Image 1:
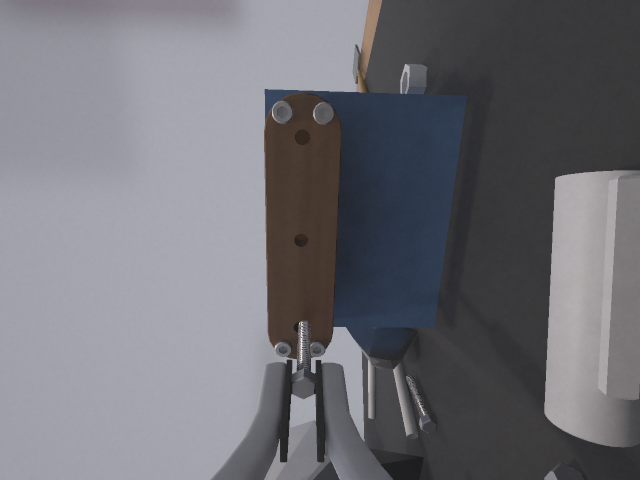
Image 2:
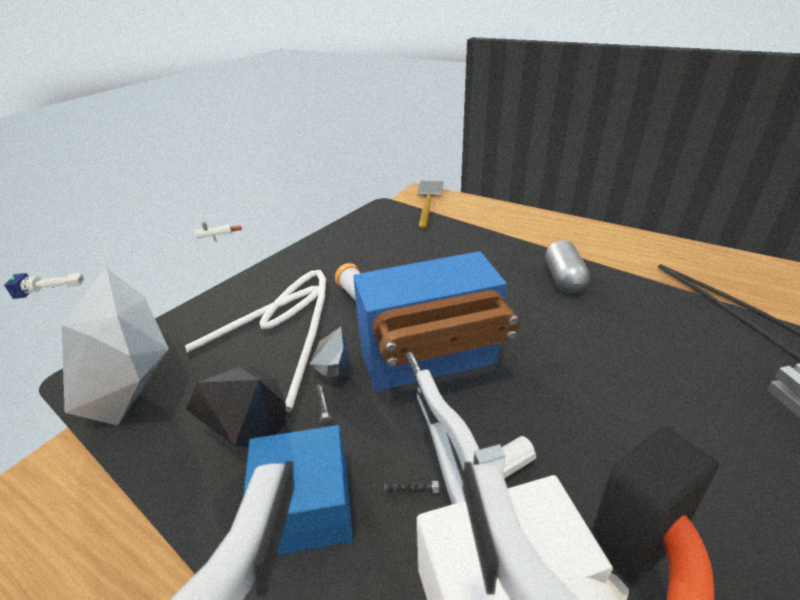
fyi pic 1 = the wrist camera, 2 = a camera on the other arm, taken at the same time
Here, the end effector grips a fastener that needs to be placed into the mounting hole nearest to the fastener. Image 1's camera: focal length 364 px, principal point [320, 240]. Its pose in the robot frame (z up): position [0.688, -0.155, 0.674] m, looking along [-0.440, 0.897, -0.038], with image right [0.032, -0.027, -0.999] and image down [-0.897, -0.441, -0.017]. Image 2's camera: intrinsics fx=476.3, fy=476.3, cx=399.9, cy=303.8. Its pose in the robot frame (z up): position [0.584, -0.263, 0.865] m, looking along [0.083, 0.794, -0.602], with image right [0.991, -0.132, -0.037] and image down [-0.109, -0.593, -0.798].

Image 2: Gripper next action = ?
Move the fastener 0.0021 m to the left and 0.0022 m nearer to the camera. Then guide it straight in.
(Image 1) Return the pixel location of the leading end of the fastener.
[304, 324]
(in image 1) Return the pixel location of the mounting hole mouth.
[300, 327]
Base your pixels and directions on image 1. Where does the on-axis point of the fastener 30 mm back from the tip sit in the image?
[303, 387]
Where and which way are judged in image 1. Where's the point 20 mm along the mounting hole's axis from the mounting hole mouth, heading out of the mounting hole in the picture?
[298, 364]
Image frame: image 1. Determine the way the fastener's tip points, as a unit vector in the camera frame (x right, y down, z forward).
[-0.03, -0.31, 0.95]
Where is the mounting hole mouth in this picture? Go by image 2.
[404, 350]
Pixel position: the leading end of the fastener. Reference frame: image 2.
[409, 354]
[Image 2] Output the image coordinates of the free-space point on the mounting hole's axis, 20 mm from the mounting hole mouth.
[414, 374]
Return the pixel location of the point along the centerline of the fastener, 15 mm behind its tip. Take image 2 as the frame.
[417, 372]
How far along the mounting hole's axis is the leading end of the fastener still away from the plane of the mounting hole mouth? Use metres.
0.0026 m
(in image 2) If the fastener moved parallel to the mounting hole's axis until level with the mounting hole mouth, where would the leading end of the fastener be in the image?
[408, 351]
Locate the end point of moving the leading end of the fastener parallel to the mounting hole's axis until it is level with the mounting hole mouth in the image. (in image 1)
[304, 320]
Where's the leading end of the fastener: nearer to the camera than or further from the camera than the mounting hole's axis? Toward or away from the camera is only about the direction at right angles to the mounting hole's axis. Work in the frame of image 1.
Nearer
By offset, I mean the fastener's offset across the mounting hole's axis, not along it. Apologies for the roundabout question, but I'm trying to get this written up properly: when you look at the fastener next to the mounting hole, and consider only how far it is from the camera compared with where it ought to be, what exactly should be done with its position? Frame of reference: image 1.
Move it farther from the camera
